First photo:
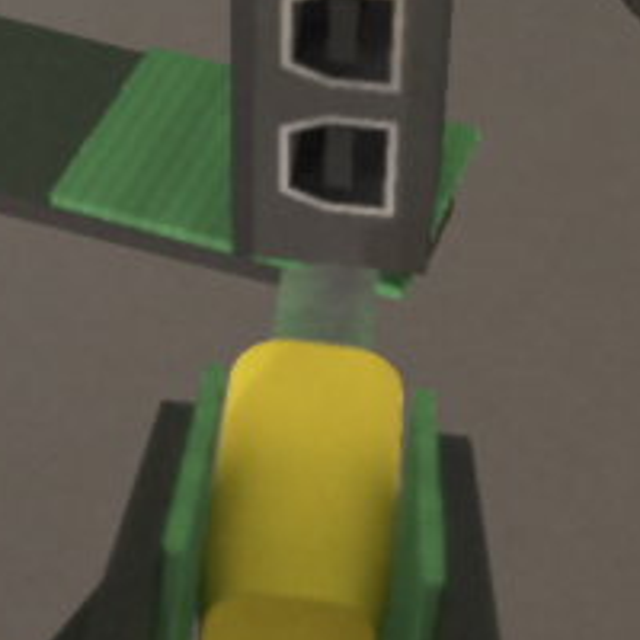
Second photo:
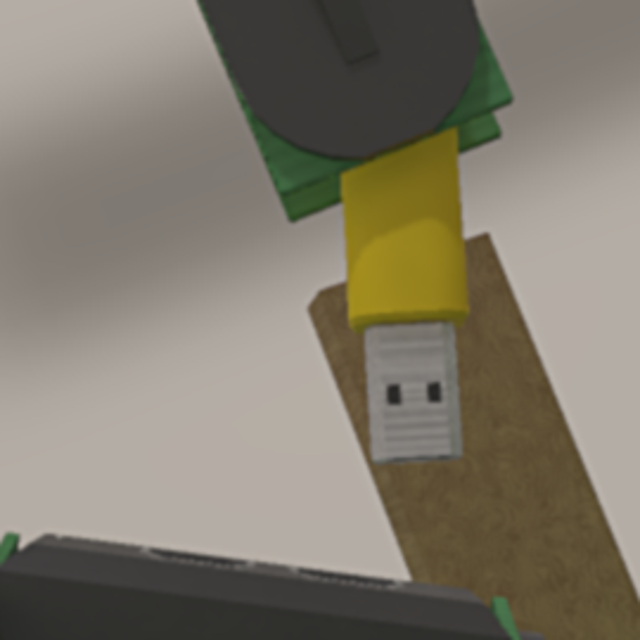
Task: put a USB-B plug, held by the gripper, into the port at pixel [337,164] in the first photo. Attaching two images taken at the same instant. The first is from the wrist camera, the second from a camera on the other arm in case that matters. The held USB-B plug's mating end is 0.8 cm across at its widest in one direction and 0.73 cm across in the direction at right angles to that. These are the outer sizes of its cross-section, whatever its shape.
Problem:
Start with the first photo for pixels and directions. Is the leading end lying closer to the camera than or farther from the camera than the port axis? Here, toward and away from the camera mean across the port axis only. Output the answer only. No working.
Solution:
Farther

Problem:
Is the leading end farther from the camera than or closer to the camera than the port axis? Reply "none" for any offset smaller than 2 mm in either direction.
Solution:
Farther

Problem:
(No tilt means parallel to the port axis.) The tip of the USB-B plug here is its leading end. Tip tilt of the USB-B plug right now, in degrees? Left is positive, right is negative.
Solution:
+2°

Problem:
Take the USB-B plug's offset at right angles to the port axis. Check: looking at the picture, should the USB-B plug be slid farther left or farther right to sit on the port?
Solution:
Farther left

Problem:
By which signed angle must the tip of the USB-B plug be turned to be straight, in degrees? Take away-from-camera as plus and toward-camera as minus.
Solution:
-11°

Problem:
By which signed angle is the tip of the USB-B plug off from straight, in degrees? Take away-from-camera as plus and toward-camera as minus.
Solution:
+11°
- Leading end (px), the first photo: (325, 304)
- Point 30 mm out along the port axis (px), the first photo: (282, 450)
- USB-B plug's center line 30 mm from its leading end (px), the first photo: (296, 567)
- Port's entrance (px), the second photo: (347, 578)
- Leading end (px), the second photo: (417, 461)
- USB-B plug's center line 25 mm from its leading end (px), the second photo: (399, 184)
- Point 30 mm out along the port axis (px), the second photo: (390, 239)
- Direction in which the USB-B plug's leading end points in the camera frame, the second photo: [0.05, 0.98, -0.18]
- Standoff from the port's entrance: 11 mm
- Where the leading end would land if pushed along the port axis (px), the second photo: (401, 584)
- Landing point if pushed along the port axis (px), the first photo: (342, 209)

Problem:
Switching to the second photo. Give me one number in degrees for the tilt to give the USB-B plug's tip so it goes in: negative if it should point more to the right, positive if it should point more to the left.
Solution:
+11°

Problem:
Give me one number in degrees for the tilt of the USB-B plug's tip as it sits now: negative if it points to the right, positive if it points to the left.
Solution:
-11°

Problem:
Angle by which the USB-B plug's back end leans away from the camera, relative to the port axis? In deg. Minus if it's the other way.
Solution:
3

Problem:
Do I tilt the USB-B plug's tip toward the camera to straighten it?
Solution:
No.
